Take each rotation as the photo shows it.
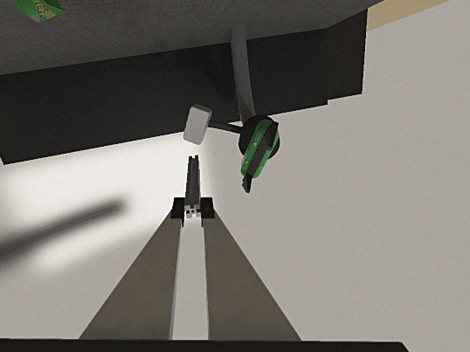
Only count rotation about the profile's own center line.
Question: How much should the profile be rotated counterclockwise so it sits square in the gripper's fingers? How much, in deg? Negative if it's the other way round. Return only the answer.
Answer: -8.7
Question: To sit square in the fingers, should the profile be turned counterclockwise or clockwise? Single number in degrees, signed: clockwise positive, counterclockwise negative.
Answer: +8.7
